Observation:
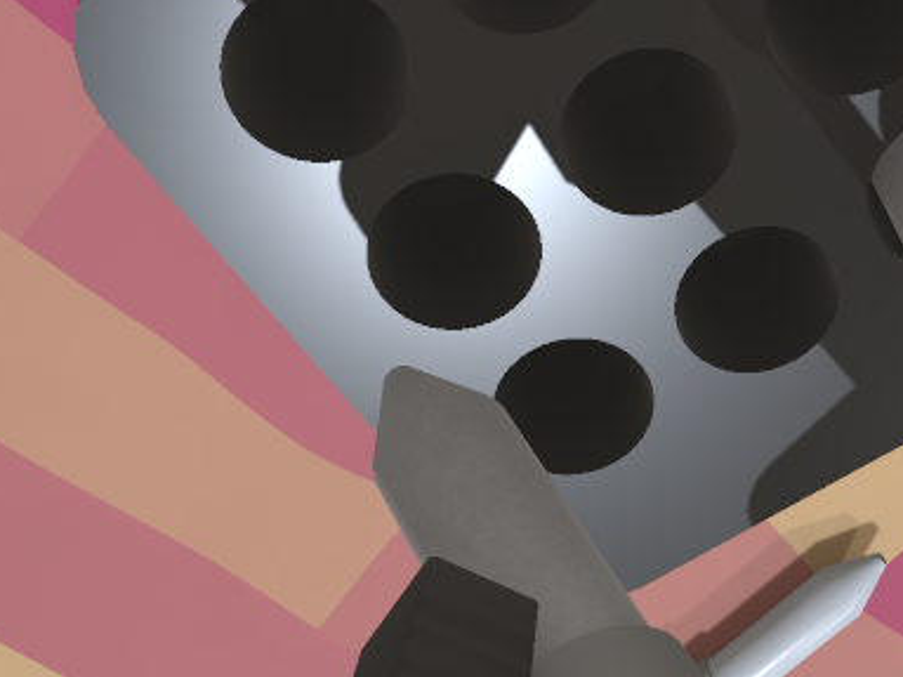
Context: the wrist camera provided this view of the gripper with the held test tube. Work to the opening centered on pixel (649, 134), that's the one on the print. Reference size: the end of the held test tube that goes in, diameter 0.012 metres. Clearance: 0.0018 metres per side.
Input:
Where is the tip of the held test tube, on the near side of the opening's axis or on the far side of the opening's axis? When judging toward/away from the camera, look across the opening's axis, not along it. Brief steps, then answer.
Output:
Tip at [400, 380], opening at [649, 134]
Gap along the axis ≈ 13.7 mm
Pushed straight in, it lands at [393, 296]
Its miss has a component of 113.2 px to the far side
Scale that way ≈ 10.29 px/mm
Offset = 113.2 / 10.29 = 11.0 mm
Answer: far side

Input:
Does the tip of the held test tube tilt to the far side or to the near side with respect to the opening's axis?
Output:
near side

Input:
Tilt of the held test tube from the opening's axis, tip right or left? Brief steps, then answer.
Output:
Tip at [400, 380]
30 mm back along its center line: [534, 601]
If it were straight, that would be at [418, 610]
The difference has a component of 114.1 px right
At about 13.85 px/mm, that's 114.1 / 13.85 = 8.2 mm
Its tail end leans asin(8.2 / 30) = 16° that way, so its tip points left
Answer: left
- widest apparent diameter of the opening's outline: 182 px
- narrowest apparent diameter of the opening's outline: 165 px
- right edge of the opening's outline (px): [737, 118]
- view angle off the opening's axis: 27°
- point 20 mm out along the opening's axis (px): [685, 250]
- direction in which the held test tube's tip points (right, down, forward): [-0.41, -0.62, 0.67]
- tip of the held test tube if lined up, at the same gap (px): [673, 211]
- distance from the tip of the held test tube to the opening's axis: 26.9 mm
